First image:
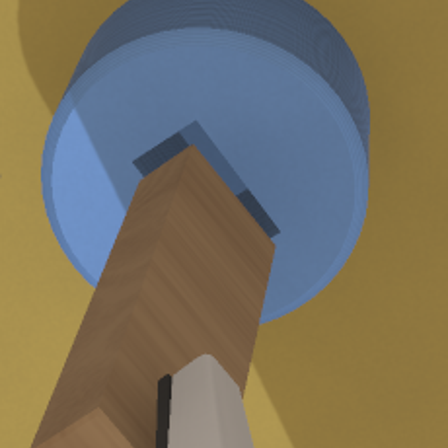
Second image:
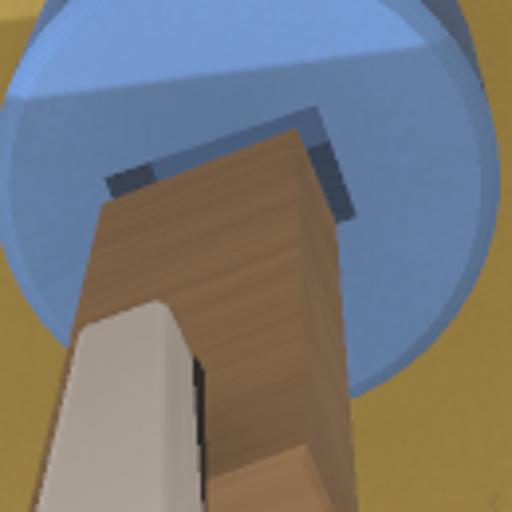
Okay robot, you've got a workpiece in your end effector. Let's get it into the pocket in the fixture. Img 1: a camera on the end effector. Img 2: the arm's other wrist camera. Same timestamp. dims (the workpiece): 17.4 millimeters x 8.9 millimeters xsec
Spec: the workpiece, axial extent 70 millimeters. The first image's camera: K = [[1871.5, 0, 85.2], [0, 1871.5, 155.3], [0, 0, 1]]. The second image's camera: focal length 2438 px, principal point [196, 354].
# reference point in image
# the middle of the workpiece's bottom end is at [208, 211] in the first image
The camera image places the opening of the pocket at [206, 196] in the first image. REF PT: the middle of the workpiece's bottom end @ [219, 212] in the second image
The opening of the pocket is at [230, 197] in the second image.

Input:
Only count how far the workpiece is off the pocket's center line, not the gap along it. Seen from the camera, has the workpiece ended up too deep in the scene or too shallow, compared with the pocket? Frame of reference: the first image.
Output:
Too deep
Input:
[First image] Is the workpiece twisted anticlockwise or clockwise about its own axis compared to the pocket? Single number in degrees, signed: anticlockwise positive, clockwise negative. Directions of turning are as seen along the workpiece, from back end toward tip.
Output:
2
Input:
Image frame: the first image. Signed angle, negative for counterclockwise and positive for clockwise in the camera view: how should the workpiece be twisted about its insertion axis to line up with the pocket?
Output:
2°
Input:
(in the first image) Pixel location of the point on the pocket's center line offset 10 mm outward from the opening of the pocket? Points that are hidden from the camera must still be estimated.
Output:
[199, 227]
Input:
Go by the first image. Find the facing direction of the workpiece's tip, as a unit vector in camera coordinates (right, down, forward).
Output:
[0.18, -0.37, 0.91]
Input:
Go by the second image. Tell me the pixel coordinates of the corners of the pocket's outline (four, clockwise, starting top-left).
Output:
[103, 177], [316, 104], [357, 217], [147, 287]
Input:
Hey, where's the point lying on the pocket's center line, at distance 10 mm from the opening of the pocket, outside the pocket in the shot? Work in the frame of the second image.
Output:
[227, 236]
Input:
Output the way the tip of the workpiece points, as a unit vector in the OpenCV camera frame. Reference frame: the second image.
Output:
[0.03, -0.34, 0.94]
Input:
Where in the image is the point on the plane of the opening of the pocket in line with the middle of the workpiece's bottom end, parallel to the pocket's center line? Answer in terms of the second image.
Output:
[220, 200]
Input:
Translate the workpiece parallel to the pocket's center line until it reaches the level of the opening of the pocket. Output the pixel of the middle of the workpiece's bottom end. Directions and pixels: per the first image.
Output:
[210, 202]
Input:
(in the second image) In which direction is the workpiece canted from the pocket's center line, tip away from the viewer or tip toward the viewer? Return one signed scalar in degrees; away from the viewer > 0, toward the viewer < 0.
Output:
2
